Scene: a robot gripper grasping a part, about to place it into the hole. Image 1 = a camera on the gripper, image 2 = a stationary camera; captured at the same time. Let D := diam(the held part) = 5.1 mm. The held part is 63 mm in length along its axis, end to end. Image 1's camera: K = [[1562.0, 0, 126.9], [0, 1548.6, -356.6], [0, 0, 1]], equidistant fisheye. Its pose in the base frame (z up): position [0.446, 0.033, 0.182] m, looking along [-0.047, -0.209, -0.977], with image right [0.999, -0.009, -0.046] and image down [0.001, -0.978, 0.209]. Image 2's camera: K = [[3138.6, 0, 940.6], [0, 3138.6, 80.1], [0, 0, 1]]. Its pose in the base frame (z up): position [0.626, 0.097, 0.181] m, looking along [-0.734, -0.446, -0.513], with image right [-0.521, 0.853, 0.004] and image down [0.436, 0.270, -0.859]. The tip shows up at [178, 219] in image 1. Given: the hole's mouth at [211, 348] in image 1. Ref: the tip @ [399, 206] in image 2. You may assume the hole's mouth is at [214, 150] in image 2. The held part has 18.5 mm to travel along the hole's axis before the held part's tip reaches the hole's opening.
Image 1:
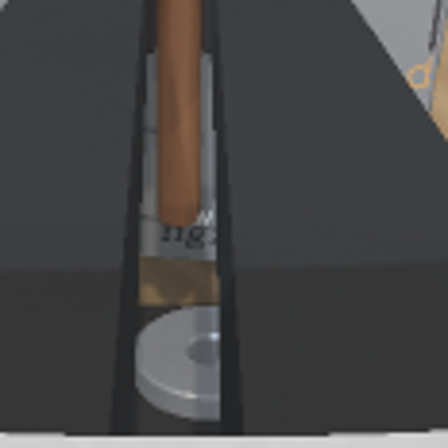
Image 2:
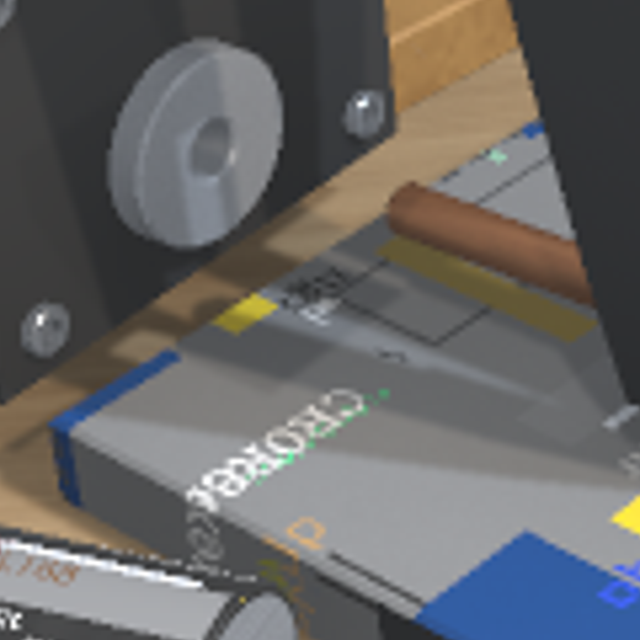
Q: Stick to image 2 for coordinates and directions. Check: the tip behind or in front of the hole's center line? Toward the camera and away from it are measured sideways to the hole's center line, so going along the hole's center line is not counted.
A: behind
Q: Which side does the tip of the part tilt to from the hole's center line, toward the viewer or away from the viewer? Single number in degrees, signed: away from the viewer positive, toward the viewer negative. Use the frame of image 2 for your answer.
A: 0
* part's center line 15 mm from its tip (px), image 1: [179, 113]
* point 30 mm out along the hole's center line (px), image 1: [215, 148]
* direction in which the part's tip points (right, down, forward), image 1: [0.01, 0.98, 0.21]
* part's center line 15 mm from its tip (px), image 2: [527, 253]
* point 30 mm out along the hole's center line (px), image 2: [465, 244]
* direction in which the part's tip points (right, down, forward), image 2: [-0.85, -0.27, 0.45]
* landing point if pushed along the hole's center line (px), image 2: [247, 150]
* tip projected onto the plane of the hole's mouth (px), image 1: [177, 338]
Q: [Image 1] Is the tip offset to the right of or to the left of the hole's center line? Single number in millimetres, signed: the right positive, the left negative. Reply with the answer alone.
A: -4.2
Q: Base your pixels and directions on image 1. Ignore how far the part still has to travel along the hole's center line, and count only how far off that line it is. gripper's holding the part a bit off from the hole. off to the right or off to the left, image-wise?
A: to the left
